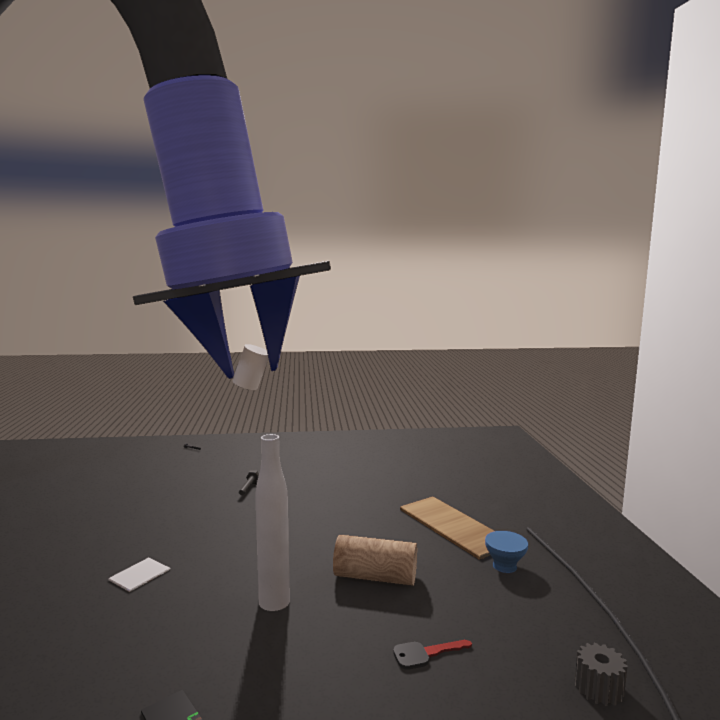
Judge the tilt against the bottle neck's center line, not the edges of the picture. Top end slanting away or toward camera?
toward
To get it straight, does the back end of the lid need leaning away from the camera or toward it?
Away from the camera
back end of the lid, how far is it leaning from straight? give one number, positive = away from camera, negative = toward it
-5°
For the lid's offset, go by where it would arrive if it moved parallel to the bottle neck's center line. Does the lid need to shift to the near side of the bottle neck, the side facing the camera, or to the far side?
far
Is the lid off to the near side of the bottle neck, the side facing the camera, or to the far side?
near
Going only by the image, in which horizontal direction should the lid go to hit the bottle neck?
Rightward
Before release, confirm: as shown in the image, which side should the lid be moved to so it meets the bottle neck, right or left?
Right
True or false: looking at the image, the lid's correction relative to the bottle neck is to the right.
True
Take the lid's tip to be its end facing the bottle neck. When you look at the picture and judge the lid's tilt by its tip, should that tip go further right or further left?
The tip should go further right.
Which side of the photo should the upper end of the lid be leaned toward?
The left.
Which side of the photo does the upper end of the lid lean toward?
The right.
